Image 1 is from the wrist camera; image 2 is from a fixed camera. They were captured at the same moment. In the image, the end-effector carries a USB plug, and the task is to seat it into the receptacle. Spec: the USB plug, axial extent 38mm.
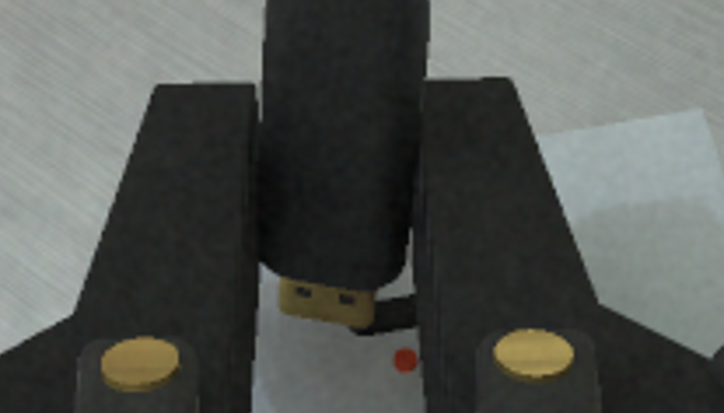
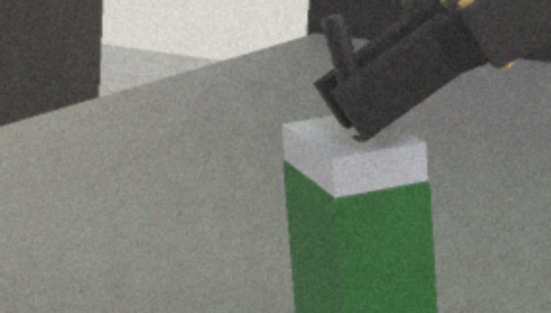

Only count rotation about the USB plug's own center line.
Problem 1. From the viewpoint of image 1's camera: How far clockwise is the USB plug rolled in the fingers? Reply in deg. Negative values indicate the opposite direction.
10.5
